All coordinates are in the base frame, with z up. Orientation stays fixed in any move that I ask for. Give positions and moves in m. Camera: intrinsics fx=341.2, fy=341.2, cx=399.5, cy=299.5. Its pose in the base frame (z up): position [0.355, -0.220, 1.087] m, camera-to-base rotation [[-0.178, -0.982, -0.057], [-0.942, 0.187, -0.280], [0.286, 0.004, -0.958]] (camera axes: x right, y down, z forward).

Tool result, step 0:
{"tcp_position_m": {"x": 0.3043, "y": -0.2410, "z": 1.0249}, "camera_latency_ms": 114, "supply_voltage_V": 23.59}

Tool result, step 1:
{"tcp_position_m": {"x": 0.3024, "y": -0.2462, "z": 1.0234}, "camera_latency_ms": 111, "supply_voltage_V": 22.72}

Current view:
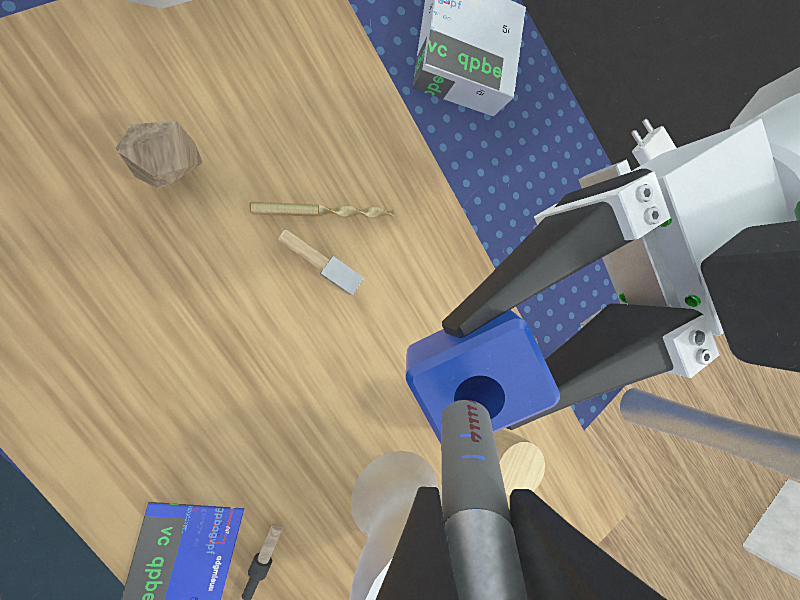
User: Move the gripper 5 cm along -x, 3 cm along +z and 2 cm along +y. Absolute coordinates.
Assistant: {"x": 0.2524, "y": -0.2262, "z": 1.0534}

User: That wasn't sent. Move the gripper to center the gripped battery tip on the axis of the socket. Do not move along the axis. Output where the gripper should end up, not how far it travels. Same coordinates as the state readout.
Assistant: {"x": 0.3011, "y": -0.2523, "z": 1.0254}

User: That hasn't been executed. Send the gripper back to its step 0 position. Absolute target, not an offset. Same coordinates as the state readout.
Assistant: {"x": 0.3043, "y": -0.2410, "z": 1.0249}
